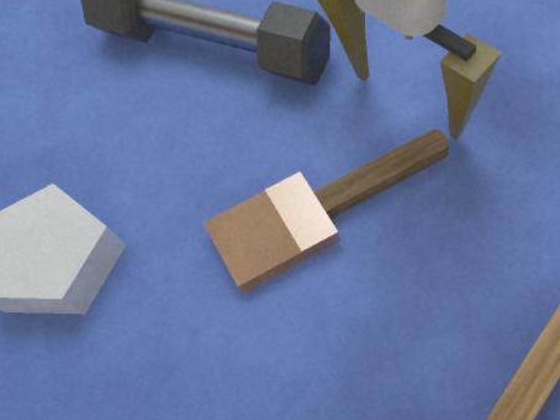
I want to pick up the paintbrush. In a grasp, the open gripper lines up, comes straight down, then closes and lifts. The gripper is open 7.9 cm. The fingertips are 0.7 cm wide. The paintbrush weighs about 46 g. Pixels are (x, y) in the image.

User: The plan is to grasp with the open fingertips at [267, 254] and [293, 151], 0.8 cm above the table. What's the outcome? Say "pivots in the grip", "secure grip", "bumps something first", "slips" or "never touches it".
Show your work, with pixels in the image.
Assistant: Way in: a finger hits the paintbrush at [269, 253].
Answer: bumps something first
